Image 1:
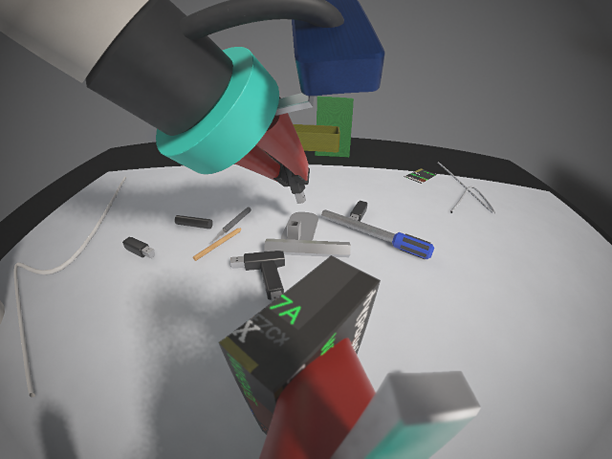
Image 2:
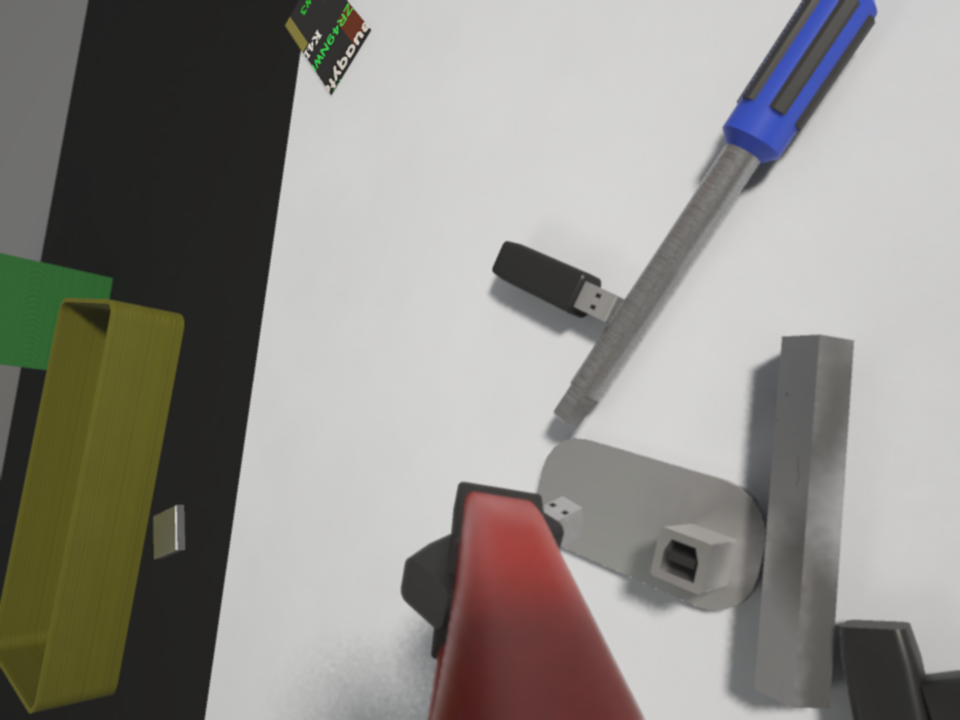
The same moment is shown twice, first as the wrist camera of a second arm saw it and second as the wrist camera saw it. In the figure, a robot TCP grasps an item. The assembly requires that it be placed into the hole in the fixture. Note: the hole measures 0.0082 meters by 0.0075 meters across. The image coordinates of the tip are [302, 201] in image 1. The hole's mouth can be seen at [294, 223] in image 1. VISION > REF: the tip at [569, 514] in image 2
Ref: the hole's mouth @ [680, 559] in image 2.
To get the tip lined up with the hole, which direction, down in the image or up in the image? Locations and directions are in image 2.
Down
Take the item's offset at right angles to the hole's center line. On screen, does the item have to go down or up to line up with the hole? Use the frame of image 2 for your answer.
Down
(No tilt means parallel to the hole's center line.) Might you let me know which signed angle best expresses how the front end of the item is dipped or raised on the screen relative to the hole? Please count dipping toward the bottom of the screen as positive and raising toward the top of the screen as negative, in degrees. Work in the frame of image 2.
-15°
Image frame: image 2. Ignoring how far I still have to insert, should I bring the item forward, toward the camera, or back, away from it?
I should bring it forward.
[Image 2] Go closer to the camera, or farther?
Closer.
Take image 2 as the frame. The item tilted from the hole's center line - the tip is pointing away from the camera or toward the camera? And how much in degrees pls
Toward, 6°
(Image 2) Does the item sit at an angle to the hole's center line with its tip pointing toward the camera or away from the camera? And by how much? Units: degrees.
Toward, 6°
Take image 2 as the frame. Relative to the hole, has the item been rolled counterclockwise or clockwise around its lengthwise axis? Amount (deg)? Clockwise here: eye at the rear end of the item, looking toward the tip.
Clockwise, 11°
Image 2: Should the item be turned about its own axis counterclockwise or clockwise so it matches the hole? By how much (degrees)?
Counterclockwise, 11°
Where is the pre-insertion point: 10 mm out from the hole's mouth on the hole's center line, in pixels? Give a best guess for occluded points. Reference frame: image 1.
[294, 214]
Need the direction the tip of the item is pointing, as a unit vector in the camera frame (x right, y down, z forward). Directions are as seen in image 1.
[0.25, 0.83, 0.50]
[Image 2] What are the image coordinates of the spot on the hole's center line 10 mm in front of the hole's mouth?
[660, 563]
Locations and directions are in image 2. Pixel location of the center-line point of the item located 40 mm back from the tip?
[448, 579]
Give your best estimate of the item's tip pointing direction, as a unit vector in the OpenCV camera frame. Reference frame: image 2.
[0.67, -0.13, 0.73]
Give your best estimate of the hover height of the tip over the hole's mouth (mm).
12.0 mm
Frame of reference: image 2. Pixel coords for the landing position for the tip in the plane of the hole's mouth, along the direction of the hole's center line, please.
[595, 513]
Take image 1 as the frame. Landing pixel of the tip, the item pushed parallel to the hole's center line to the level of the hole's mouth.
[301, 212]
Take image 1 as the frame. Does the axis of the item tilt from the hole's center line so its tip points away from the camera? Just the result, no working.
No
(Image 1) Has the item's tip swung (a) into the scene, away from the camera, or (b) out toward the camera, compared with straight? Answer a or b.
b
